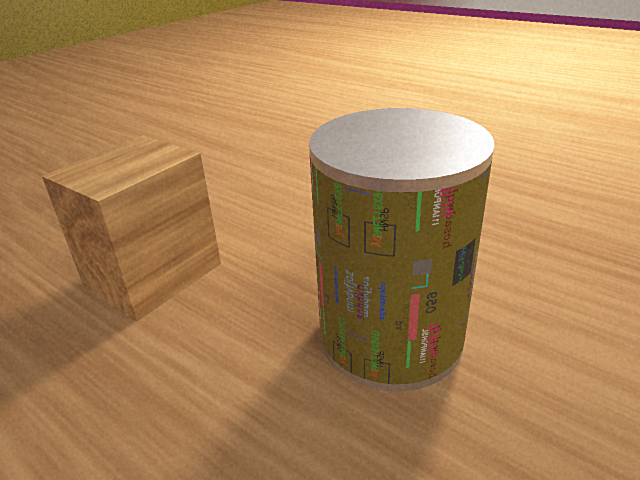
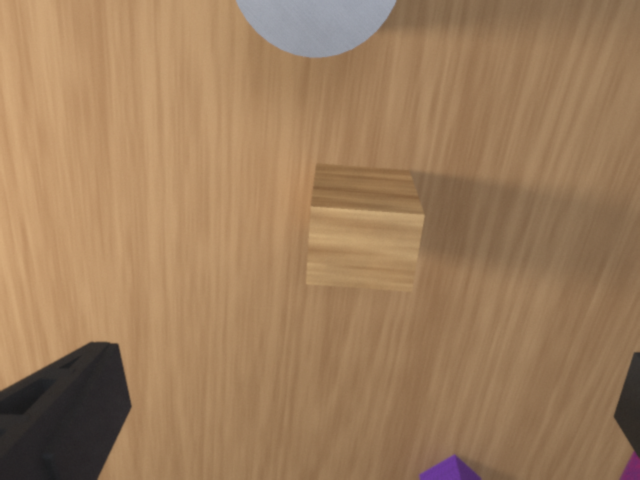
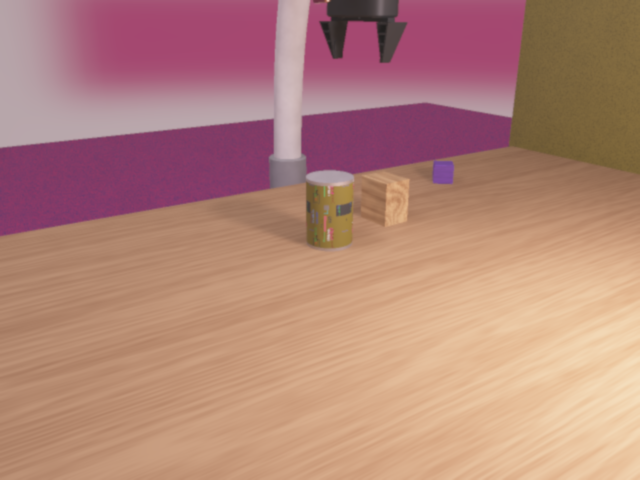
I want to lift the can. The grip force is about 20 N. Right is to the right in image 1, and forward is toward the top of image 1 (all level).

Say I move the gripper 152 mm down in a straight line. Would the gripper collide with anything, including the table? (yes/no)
no
